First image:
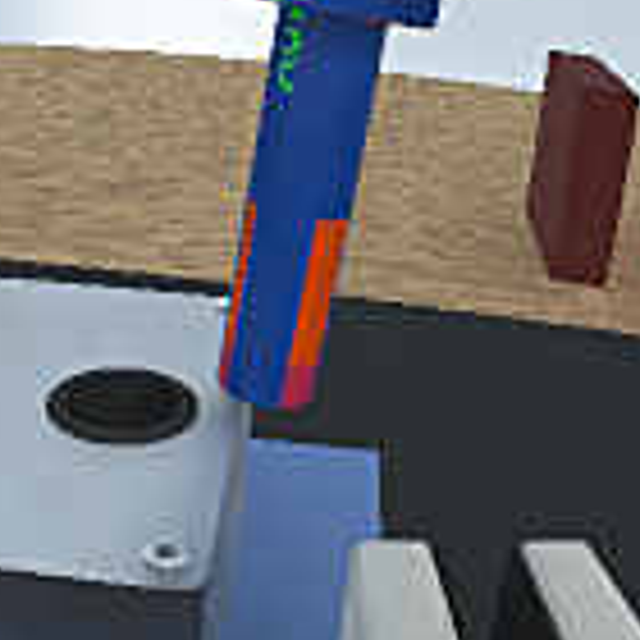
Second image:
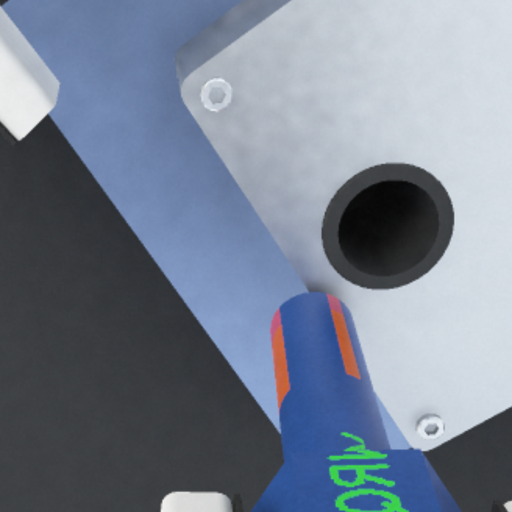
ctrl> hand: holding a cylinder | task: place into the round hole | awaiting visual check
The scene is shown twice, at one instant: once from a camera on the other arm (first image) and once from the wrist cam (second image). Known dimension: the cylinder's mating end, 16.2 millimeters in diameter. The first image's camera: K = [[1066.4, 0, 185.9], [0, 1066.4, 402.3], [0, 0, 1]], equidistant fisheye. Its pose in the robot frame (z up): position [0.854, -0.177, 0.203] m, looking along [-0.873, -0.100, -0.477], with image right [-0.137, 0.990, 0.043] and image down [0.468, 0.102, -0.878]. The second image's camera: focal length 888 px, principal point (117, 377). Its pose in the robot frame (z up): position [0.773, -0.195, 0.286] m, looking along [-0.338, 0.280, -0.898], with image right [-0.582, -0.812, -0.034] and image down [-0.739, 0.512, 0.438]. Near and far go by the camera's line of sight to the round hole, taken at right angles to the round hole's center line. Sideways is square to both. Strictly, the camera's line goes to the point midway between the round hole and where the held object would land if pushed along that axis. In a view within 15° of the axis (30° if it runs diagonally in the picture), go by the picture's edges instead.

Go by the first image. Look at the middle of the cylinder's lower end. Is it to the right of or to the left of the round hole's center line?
Right
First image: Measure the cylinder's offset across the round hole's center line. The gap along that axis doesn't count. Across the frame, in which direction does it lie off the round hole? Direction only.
right
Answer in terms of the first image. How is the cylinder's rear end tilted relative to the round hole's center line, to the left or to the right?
Right
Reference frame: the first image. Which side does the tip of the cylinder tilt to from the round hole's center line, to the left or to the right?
Left
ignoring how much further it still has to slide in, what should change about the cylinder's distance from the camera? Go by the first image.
make it closer
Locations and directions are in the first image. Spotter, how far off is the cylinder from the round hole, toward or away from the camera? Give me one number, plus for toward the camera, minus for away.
-6.7 mm
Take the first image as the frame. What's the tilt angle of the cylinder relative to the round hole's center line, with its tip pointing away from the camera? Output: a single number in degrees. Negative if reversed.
-0.5
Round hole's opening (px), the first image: (122, 400)
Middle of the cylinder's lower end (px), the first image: (265, 383)
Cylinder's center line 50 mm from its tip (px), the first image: (321, 84)
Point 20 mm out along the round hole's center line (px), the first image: (124, 283)
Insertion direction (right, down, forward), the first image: [-0.04, 0.88, 0.48]
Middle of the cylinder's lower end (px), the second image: (311, 329)
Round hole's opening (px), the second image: (388, 229)
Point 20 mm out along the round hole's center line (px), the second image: (417, 263)
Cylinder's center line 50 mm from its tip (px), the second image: (341, 481)
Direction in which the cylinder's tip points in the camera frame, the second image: [0.10, -0.50, 0.86]
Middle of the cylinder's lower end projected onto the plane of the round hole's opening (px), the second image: (311, 327)
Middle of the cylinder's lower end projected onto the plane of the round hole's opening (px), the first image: (264, 388)
